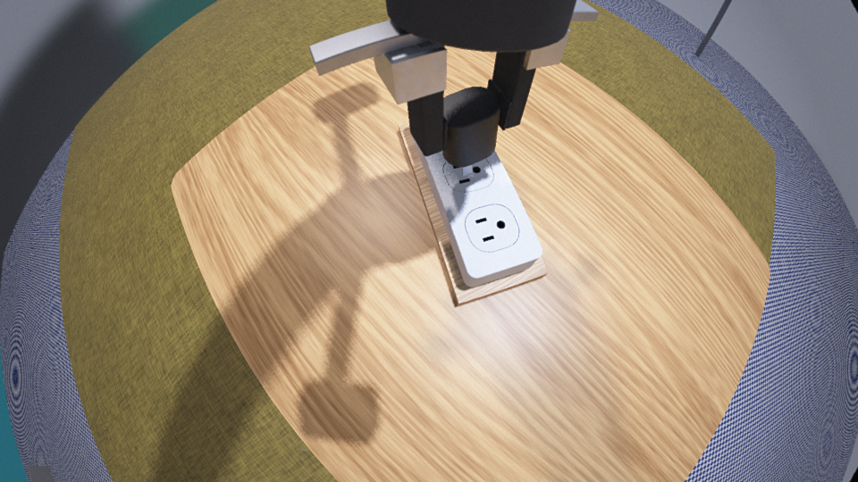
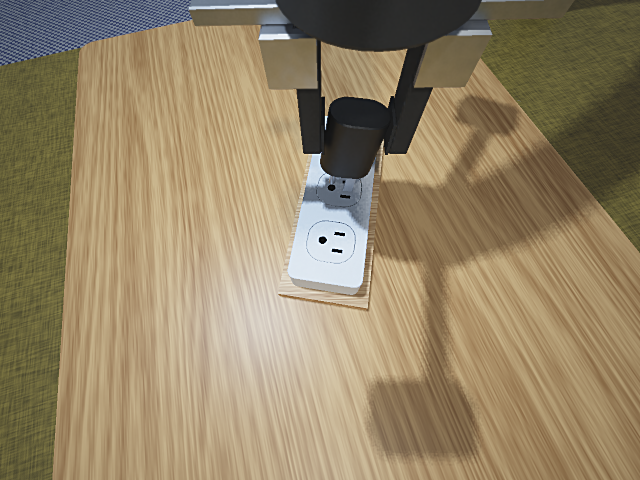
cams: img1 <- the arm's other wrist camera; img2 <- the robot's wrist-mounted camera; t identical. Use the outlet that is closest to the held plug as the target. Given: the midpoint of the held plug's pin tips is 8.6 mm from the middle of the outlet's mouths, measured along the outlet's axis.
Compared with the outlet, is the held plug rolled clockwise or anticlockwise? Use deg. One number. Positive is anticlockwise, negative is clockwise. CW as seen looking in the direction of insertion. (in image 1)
8
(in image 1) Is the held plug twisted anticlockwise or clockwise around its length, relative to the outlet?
Anticlockwise
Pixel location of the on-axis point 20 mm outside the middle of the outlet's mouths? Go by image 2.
(340,171)
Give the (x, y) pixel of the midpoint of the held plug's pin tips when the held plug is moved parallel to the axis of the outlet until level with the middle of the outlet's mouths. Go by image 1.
(468,170)
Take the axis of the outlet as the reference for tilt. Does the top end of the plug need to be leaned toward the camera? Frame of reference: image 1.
No
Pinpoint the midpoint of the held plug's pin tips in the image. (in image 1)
(469,163)
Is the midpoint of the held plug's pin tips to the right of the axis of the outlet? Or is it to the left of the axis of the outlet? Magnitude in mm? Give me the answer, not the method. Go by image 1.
0.3 mm left
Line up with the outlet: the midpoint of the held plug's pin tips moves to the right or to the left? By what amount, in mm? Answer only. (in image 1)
0.3 mm right
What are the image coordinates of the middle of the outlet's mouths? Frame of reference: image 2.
(339,188)
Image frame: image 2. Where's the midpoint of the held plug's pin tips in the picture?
(339,182)
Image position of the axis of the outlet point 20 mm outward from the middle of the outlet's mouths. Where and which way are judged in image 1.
(471,153)
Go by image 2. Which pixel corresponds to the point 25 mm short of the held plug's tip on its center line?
(347,157)
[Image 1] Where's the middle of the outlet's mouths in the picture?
(468,171)
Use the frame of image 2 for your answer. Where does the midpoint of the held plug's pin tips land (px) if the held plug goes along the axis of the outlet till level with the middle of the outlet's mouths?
(339,189)
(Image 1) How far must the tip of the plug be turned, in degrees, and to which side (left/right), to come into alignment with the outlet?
4 degrees, left
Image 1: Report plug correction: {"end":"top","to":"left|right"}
{"end":"top","to":"right"}
